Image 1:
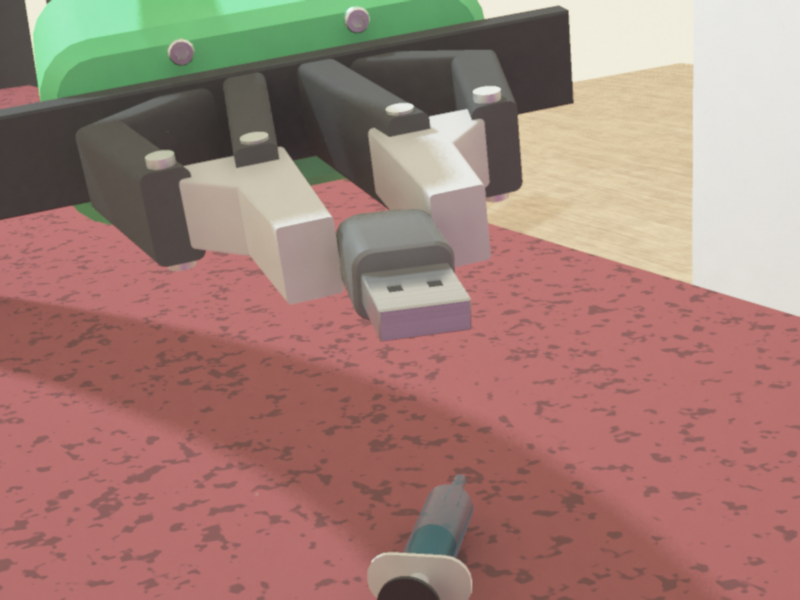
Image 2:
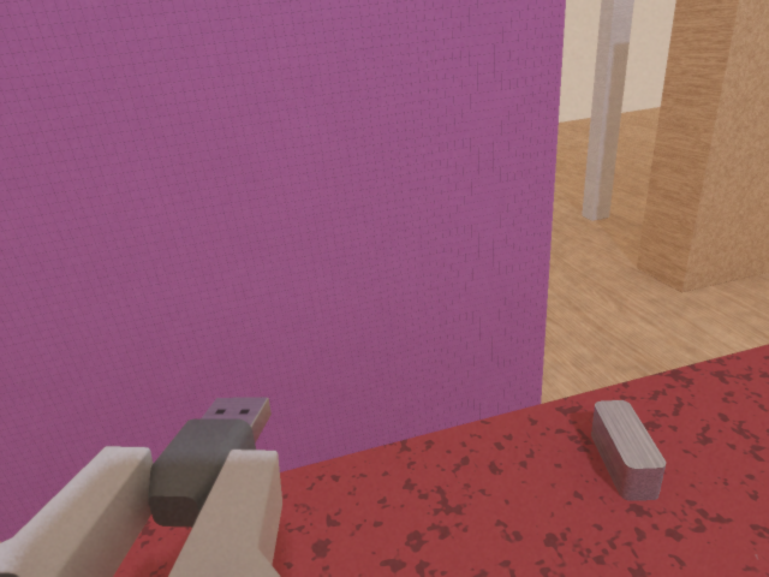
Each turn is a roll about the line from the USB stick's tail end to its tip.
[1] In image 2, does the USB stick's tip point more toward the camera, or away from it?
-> Away
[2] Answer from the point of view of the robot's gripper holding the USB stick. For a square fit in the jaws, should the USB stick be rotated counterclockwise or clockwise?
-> Clockwise
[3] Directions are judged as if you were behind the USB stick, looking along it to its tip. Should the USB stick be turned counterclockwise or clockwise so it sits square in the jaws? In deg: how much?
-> 4 degrees clockwise
